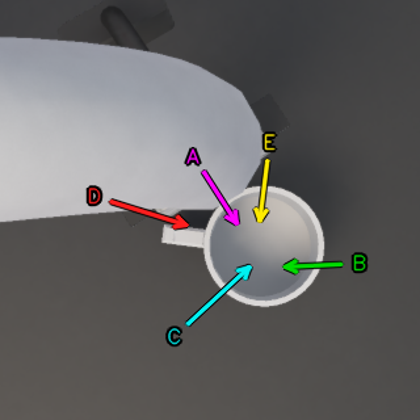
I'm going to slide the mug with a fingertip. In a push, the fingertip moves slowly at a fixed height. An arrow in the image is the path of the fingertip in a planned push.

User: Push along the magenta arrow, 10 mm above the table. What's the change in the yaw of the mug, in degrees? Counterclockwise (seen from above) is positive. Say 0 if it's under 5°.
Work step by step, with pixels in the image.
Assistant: The push goes from (204, 172) to (236, 222).
In the image, it goes mostly down.
The center of mass is at (253, 245).
The push's line passes through the center of mass.
Pushing down, through the center of mass, slides it with almost no turn.
Answer: 0
